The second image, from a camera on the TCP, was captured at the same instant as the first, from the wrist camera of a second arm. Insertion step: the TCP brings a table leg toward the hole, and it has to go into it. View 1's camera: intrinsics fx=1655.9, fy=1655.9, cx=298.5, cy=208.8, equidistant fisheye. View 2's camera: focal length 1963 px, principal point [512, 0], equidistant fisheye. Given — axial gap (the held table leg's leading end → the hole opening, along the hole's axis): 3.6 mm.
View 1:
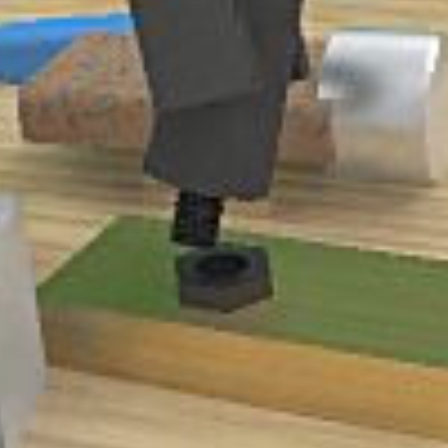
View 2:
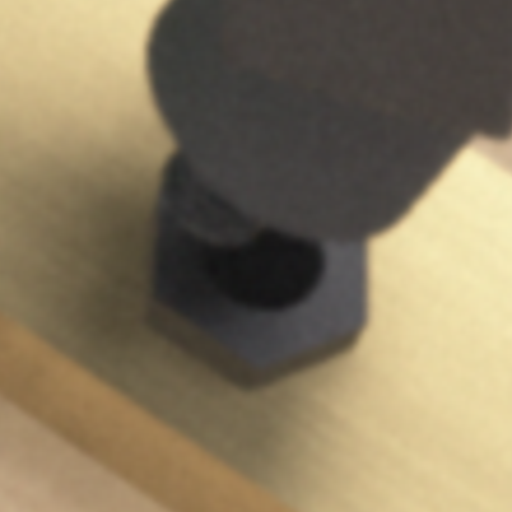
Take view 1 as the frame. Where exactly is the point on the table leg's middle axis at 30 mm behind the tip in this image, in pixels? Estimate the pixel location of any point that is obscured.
[232, 60]

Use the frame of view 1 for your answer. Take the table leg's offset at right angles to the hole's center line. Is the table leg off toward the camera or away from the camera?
away from the camera

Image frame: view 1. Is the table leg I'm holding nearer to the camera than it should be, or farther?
It's farther than it should be.

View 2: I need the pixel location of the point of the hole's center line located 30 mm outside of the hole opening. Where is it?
[375, 6]

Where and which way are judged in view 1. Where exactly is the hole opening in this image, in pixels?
[222, 264]

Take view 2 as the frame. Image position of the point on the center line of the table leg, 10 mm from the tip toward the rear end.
[284, 110]

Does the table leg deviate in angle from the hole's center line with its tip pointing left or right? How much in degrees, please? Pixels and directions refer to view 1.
left, 17°

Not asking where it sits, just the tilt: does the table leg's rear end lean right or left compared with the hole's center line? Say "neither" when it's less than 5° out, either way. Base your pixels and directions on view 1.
right

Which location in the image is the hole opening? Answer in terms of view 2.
[262, 253]

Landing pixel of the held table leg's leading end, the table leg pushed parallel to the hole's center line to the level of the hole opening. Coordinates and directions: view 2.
[200, 222]

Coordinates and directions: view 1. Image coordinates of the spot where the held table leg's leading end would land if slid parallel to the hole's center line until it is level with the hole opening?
[193, 262]

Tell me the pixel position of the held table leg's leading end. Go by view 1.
[191, 242]

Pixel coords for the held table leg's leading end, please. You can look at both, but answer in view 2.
[209, 197]

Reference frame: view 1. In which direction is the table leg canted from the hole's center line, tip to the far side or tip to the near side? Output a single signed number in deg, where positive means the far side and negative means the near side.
-10

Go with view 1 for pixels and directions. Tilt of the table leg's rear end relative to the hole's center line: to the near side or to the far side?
far side

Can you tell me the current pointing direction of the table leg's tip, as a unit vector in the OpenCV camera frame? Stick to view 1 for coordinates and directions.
[-0.22, 0.94, 0.24]

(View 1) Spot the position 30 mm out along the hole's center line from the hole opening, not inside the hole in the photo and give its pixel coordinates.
[206, 88]

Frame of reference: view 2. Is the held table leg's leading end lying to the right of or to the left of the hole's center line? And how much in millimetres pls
left, 4.7 mm

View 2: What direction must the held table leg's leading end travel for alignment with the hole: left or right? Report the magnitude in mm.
right, 4.7 mm

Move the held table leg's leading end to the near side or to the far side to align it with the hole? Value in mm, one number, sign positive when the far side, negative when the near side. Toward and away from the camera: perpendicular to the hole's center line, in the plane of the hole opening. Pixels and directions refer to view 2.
-0.3

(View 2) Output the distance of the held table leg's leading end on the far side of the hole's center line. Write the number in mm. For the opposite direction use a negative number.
0.3
